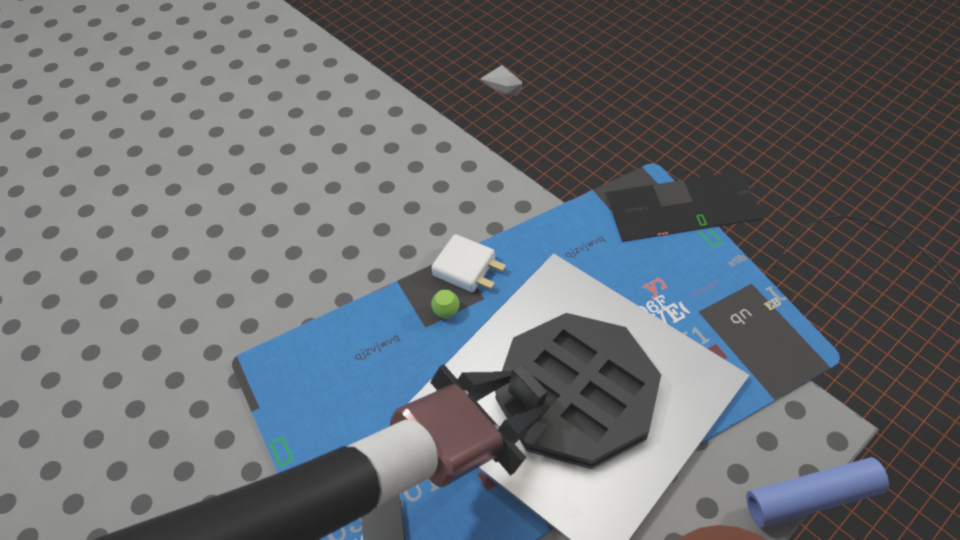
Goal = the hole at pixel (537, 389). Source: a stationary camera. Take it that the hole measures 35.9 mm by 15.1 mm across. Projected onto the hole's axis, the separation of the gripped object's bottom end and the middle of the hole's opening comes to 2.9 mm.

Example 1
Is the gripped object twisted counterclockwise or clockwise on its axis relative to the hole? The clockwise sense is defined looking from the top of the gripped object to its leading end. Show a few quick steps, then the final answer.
Across its leading end, its midline runs from (512, 388) to (536, 415)
Matched to the hole, that would run from (510, 390) to (539, 413)
So it's rolled about 10° clockwise
So: clockwise
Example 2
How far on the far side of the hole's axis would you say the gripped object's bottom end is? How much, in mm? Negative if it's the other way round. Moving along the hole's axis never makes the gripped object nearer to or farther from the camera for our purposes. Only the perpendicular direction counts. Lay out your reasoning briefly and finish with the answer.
Leading end at (524, 401), hole at (537, 389)
Gap along the axis ≈ 2.9 mm
Pushed straight in, it lands at (524, 403)
Its miss has a component of 14.8 px towards the camera
Scale that way ≈ 1.12 px/mm
Offset = 14.8 / 1.12 = 13.2 mm
So: -13.2
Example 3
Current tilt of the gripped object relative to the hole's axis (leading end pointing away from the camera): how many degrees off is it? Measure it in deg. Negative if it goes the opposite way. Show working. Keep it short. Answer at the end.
If it were straight, the gripped object would be seen about 27° from end-on
It's seen about 24° from end-on
Its top leans 27 - 24 = 3° towards the camera, so its leading end points away from the camera
So: +3
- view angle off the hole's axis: 28°
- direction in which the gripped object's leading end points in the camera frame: [-0.05, 0.53, 0.84]
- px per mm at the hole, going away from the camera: 1.1
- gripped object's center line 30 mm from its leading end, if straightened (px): (525, 383)
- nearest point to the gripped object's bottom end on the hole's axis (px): (537, 387)
